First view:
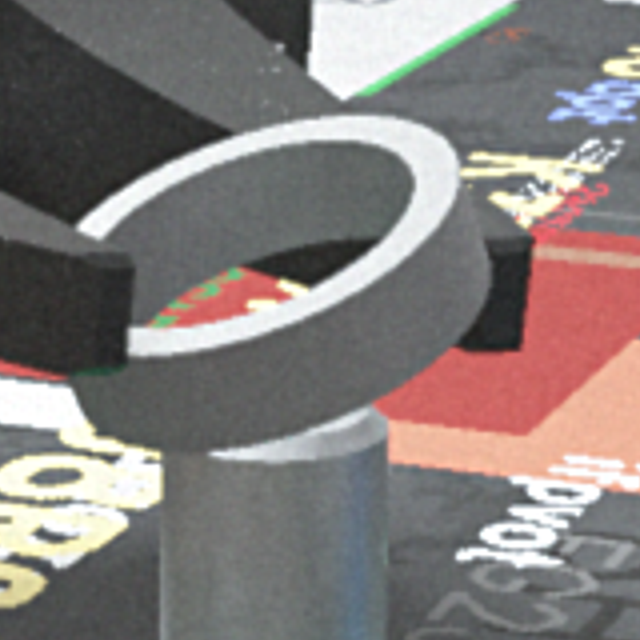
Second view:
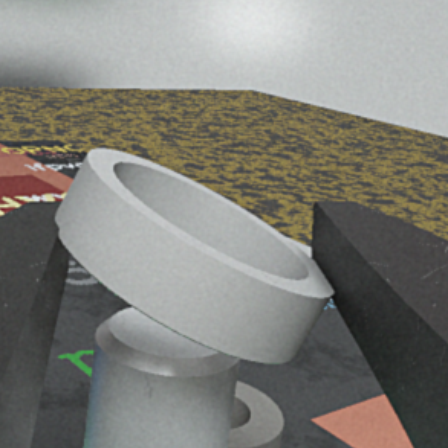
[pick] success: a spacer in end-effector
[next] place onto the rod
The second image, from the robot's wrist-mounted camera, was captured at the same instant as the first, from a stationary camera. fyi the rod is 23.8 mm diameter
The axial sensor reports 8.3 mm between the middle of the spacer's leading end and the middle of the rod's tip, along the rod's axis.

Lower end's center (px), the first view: (281, 331)
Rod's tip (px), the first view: (274, 406)
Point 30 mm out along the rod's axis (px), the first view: (277, 117)
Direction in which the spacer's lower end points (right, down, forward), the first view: [0.32, 0.76, 0.56]
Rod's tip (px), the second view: (169, 329)
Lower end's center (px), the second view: (175, 279)
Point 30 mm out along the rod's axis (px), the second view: (191, 151)
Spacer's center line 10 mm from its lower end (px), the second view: (205, 227)
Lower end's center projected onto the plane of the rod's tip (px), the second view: (169, 326)
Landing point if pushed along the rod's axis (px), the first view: (280, 410)
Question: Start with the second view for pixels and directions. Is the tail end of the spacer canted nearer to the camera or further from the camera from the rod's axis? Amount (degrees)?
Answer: Further, 2 degrees
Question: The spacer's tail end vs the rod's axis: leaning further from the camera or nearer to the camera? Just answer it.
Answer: Further
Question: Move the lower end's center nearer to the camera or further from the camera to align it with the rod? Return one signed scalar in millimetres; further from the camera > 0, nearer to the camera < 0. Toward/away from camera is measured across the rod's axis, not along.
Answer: -1.3
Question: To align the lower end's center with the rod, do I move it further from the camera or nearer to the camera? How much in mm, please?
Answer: Nearer, 1.3 mm
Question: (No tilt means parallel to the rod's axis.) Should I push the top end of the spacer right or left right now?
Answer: Left
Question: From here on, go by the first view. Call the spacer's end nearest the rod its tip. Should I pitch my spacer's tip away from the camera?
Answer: No.
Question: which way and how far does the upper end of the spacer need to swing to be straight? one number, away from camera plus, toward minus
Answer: +12°
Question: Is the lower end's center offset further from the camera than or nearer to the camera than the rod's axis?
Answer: Nearer
